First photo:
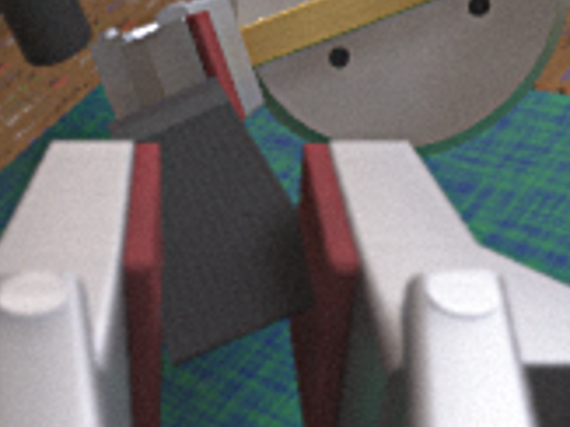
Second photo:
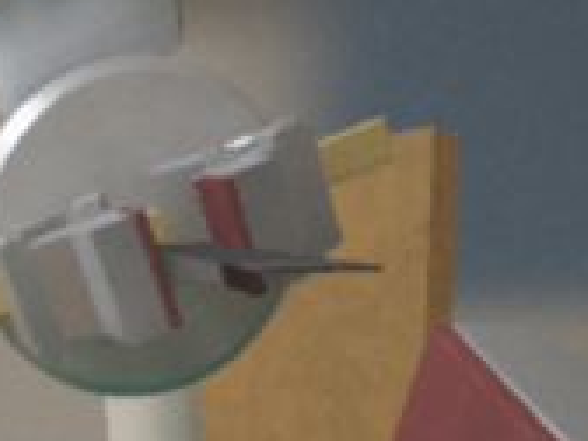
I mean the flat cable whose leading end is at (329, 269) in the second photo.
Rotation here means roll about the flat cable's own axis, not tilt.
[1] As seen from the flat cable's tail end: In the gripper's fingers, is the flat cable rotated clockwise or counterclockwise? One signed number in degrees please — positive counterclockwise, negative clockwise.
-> 21
